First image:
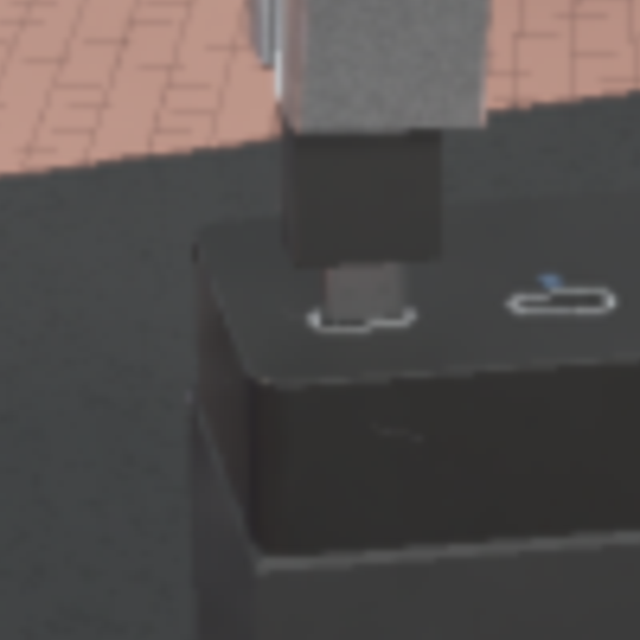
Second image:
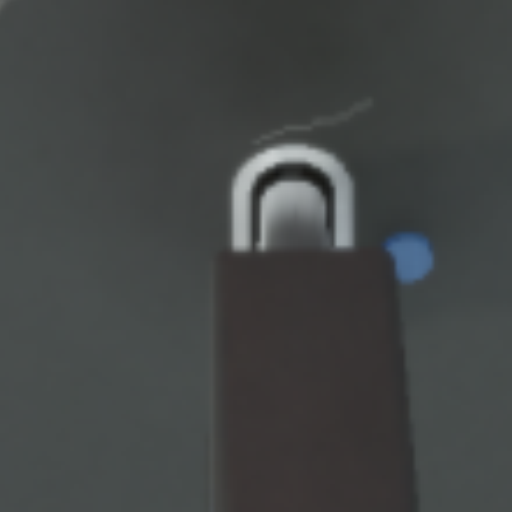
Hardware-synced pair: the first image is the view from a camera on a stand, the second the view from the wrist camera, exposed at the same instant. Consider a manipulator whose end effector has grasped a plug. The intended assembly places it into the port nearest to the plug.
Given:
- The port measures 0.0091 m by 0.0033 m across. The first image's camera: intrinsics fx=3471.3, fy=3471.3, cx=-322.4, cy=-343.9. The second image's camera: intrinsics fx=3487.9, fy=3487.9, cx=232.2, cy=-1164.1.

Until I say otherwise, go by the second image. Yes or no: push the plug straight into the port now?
Yes. It's lined up and straight, so guide it straight in.
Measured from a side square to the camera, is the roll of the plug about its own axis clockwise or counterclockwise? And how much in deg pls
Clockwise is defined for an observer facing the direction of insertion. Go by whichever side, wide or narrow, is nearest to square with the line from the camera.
clockwise, 3.3°
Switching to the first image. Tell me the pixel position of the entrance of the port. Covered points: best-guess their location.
(361, 318)
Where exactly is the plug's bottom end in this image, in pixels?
(363, 316)
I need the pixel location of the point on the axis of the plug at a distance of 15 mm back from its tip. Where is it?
(361, 176)
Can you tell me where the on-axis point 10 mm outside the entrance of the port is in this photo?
(359, 225)
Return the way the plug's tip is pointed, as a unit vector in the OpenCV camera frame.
[0.06, 0.96, 0.26]
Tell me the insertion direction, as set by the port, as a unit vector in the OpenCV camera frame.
[0.07, 0.96, 0.26]
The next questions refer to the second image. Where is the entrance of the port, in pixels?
(291, 254)
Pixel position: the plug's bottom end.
(291, 262)
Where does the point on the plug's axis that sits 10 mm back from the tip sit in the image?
(302, 466)
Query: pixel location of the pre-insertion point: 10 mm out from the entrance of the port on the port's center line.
(303, 457)
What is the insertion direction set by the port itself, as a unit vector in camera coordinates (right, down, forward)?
[-0.03, -0.34, 0.94]
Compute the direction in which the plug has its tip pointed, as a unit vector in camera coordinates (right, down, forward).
[-0.03, -0.35, 0.94]
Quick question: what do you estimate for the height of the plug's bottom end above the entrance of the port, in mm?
0 mm
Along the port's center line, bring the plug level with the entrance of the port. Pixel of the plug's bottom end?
(291, 259)
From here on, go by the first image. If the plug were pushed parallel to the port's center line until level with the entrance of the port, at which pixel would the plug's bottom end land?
(363, 317)
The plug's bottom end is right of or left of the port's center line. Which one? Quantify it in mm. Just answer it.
0 mm
